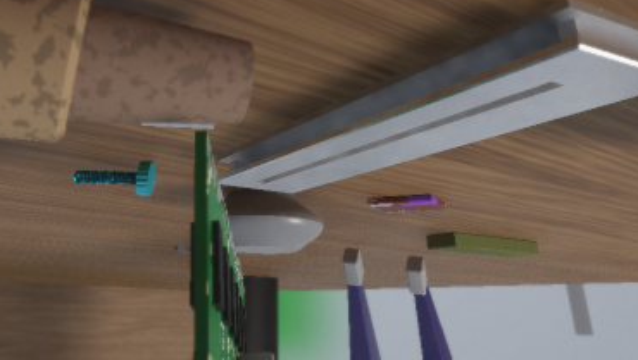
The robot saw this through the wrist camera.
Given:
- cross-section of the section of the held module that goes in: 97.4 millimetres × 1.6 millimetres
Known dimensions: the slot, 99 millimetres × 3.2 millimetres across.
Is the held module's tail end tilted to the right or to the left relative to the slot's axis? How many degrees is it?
right, 6.0°

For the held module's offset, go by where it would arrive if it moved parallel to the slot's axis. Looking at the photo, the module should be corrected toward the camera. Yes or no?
No

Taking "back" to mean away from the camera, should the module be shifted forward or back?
back

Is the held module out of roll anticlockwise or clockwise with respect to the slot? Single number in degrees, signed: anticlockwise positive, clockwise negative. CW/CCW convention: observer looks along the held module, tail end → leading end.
+29.6

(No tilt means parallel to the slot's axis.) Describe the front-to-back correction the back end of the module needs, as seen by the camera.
Leaning away from the camera

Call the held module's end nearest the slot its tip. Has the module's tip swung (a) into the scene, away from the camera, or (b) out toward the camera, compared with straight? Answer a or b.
a
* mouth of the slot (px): [367, 147]
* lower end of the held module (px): [226, 227]
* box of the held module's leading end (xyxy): [196, 136, 242, 275]
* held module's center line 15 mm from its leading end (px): [229, 317]
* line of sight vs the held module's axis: 76.0°
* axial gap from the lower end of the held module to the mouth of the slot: 17.4 mm
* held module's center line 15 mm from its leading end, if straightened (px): [221, 318]
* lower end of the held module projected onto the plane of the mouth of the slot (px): [232, 135]
